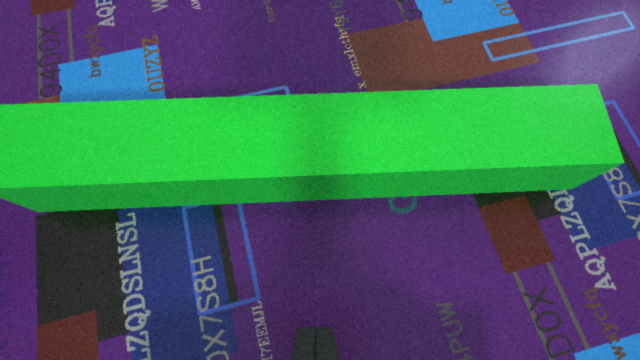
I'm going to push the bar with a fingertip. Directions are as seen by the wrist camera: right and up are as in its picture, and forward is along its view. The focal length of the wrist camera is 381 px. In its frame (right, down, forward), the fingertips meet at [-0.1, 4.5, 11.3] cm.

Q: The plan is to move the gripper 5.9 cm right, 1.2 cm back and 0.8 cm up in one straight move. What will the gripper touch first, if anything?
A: Nothing
